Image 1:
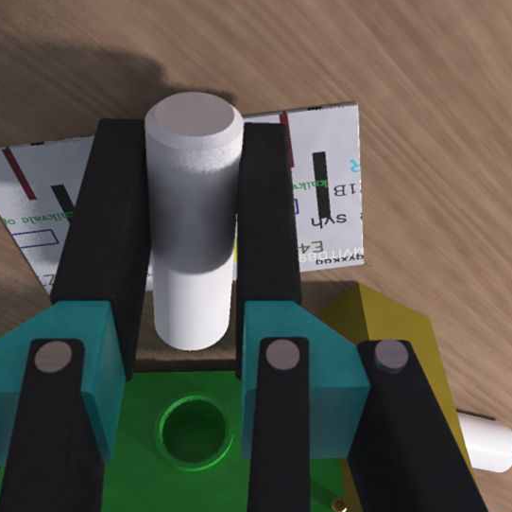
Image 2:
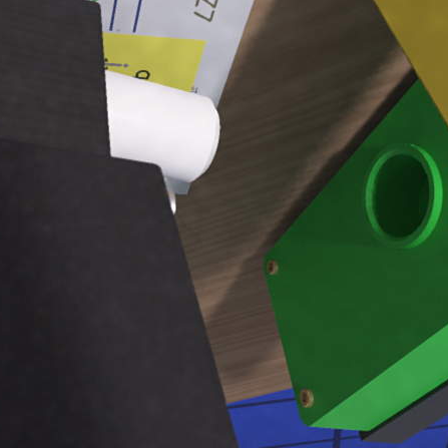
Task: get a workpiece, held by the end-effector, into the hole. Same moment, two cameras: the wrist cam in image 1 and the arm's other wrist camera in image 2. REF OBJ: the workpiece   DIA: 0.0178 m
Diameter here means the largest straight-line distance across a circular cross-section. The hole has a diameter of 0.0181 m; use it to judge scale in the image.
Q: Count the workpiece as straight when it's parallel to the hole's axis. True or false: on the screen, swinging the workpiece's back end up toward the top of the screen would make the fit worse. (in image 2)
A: True

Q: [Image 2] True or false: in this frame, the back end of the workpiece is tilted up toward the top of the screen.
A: True

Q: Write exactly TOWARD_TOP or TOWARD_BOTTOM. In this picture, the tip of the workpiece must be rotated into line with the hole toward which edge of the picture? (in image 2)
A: TOWARD_TOP

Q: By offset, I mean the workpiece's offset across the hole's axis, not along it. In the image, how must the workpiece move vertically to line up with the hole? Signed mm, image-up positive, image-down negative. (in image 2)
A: -3 mm

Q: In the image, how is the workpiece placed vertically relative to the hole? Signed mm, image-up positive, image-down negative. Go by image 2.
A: +3 mm

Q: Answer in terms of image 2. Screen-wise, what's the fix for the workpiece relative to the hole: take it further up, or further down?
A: Take it further down on the screen.

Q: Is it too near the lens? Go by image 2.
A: No
